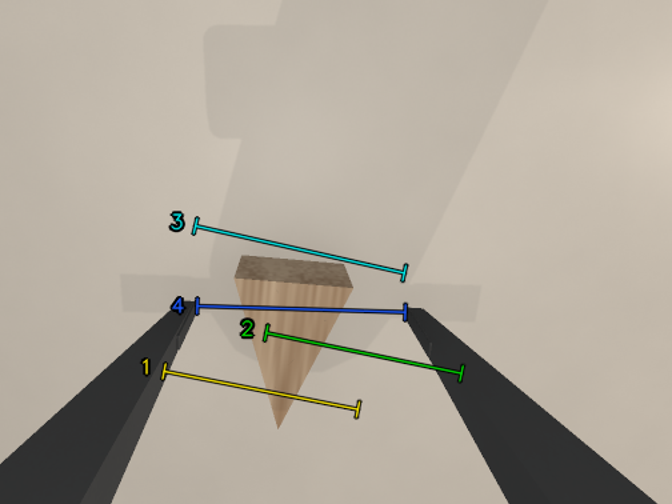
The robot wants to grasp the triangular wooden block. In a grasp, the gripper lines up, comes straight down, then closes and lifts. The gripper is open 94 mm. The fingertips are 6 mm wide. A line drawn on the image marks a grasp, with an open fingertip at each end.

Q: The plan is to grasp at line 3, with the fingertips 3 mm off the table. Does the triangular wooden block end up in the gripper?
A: No.
